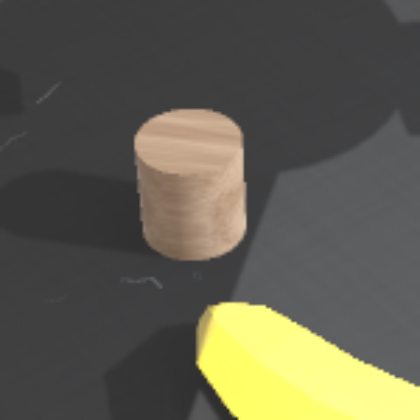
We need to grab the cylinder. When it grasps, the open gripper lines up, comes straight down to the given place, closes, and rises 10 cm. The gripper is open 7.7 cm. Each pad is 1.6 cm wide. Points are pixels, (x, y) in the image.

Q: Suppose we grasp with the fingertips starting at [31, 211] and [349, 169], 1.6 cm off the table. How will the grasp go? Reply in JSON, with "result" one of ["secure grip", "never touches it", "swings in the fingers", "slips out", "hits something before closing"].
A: {"result": "secure grip"}
